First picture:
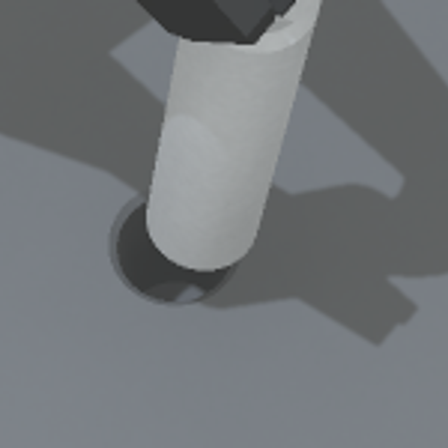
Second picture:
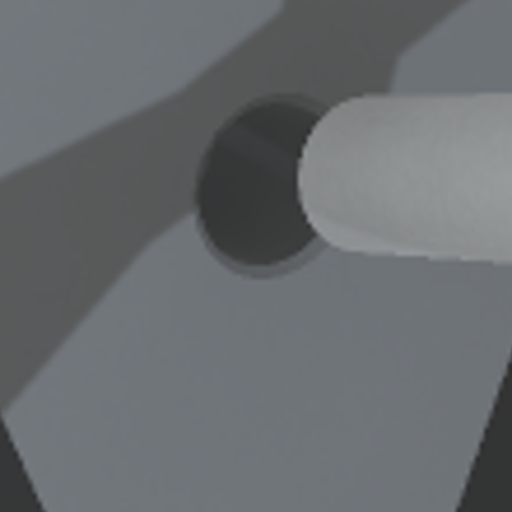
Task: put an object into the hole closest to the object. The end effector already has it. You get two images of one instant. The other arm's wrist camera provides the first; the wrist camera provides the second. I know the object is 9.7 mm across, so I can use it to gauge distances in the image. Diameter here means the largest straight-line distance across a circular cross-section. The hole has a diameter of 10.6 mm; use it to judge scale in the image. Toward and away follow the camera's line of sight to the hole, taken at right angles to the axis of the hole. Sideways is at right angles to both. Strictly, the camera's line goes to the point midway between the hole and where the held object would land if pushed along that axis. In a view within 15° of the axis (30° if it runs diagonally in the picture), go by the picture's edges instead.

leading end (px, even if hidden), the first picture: (200, 225)
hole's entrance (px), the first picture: (175, 244)
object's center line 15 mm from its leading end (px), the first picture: (222, 132)
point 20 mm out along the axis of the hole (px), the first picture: (175, 134)
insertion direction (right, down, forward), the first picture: [0.04, 0.25, 0.97]
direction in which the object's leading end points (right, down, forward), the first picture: [-0.07, 0.31, 0.95]
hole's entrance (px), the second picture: (276, 184)
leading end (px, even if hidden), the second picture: (357, 173)
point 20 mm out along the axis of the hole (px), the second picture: (436, 231)
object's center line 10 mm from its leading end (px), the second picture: (438, 175)
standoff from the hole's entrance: 6.6 mm
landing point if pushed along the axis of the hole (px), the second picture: (307, 159)
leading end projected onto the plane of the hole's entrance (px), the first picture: (200, 259)
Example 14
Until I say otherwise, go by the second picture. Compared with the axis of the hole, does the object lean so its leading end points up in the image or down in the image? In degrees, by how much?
6 degrees down
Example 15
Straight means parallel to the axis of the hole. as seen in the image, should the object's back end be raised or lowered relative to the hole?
it should be lowered.
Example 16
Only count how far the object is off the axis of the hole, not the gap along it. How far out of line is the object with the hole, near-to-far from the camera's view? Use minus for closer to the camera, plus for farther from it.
+1.7 mm
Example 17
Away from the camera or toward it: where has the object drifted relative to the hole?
Away from it
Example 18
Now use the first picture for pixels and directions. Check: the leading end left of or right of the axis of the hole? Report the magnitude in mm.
2.2 mm right
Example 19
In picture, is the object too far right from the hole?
Yes
